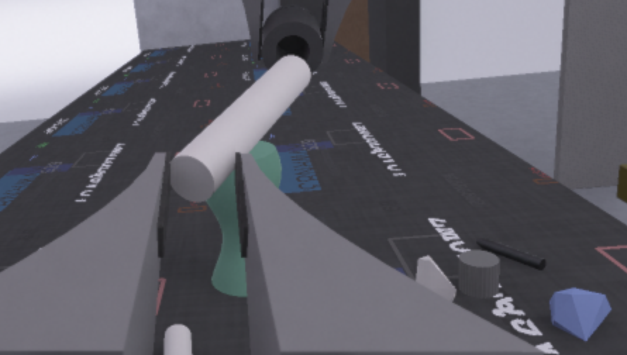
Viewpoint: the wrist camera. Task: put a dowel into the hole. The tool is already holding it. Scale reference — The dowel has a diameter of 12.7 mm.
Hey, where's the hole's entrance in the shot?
(292, 51)
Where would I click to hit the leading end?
(292, 73)
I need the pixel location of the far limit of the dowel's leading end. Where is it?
(293, 91)
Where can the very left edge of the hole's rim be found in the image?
(275, 53)
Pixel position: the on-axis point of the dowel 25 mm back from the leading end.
(265, 101)
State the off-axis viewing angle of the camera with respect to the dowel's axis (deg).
27.8 deg
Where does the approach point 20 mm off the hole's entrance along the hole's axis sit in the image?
(294, 71)
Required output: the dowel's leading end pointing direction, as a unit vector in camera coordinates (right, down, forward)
[0.44, -0.44, 0.78]
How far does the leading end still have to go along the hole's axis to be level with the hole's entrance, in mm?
28.7 mm
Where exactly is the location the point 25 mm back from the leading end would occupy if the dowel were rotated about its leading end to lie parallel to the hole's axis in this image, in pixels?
(295, 104)
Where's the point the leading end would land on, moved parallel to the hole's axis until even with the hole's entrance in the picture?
(290, 45)
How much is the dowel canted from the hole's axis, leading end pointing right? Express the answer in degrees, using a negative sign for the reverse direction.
+20.8
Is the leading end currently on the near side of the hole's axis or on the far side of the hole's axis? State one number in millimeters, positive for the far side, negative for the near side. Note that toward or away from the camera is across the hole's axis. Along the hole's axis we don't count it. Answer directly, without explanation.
-2.6
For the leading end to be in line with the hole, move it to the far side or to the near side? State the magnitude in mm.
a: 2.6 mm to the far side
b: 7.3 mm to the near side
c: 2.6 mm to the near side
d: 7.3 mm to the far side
a
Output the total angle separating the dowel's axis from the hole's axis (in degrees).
21.0 deg
